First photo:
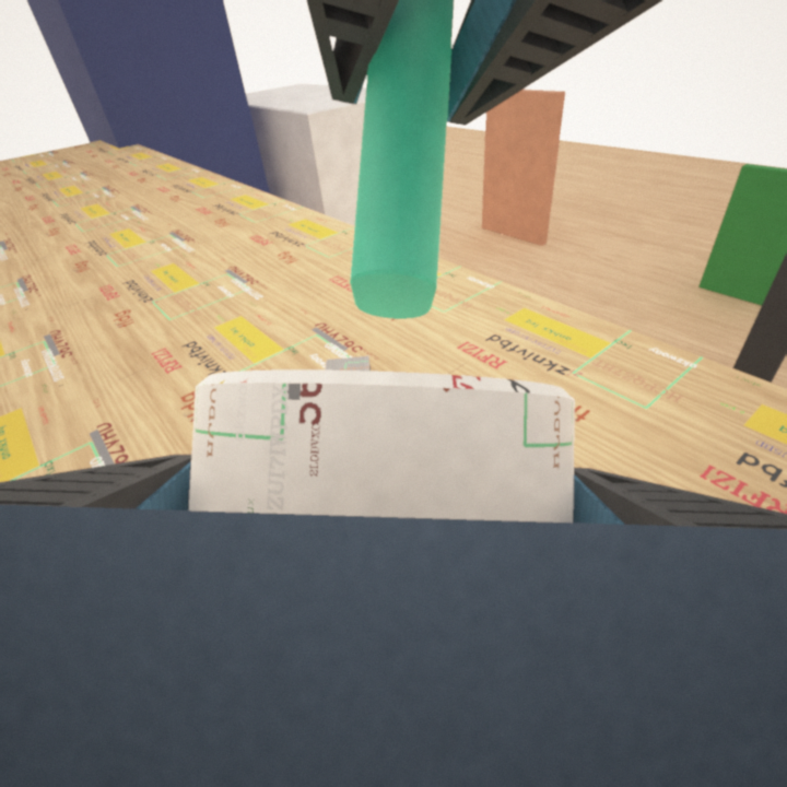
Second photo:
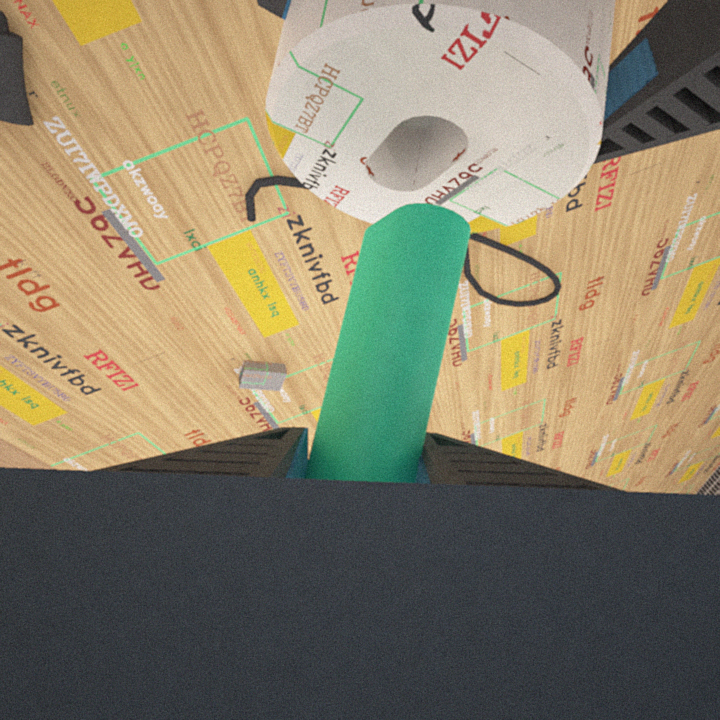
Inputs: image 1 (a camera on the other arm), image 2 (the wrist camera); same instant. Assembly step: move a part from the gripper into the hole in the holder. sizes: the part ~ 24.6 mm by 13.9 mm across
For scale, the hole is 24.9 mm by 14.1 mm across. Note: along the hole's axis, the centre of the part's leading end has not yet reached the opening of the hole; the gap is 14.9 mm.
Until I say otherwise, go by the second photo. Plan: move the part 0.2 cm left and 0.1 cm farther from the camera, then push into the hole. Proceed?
No. Tilt the part's back end 4 degrees right and 3 degrees closer to the camera, pivoting on its leading end. Then make that move, and slide it straight in.
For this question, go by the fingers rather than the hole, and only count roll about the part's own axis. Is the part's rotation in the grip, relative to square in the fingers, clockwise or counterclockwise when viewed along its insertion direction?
Clockwise
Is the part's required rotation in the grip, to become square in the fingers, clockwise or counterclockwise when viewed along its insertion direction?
Counterclockwise
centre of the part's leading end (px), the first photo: (392, 299)
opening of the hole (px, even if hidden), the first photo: (399, 387)
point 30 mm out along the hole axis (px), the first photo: (405, 217)
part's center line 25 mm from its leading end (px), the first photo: (402, 162)
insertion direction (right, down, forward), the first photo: [-0.03, 1.00, -0.05]
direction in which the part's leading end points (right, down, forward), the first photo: [-0.07, 0.99, -0.12]
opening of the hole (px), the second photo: (413, 158)
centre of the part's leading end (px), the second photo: (414, 230)
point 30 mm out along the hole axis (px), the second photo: (387, 309)
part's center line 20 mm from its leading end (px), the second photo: (389, 335)
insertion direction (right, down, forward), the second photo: [0.17, -0.97, 0.15]
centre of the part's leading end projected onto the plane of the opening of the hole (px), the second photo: (426, 157)
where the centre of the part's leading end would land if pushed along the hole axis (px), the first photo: (389, 386)
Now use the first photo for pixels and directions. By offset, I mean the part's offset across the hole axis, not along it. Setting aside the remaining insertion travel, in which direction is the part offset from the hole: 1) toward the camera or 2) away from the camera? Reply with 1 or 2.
1
